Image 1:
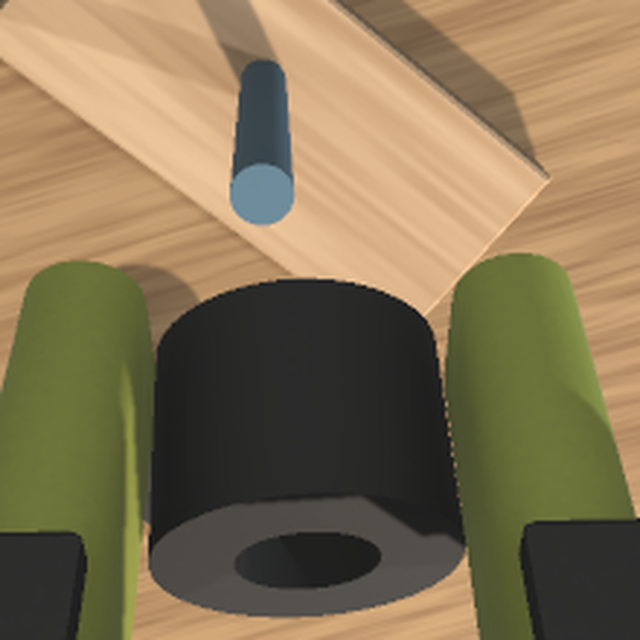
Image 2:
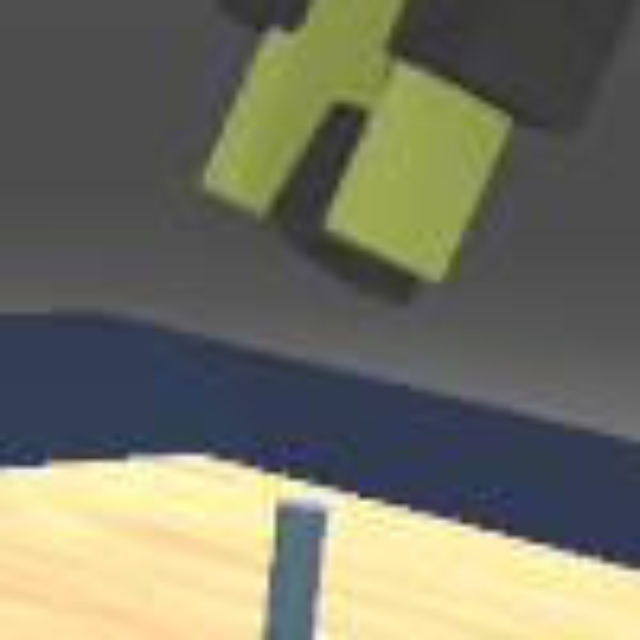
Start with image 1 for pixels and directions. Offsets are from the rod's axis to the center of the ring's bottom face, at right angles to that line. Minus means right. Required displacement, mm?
3.1 mm
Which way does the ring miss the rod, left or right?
right
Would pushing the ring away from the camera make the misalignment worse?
Yes
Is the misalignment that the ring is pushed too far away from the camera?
Yes
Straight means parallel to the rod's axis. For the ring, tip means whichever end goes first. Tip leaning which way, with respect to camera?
Toward the camera.
